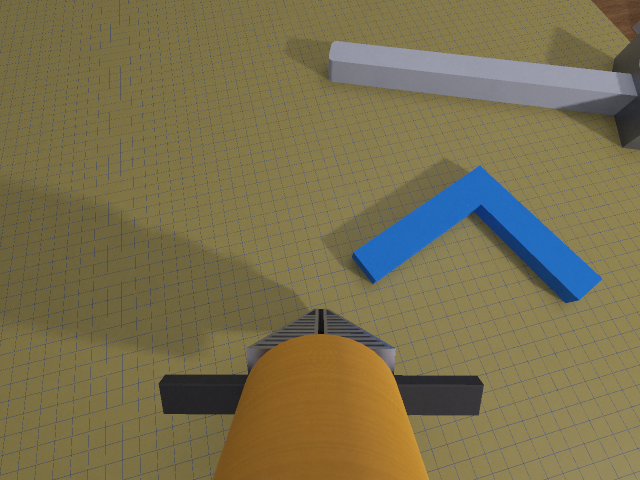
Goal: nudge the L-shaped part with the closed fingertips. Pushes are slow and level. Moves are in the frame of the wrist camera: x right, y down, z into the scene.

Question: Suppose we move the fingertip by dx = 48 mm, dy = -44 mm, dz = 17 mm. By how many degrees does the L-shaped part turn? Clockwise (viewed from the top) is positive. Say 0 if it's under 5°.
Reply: 10

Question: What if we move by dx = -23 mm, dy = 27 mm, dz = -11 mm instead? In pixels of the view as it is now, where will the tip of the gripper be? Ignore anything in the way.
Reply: [277, 376]
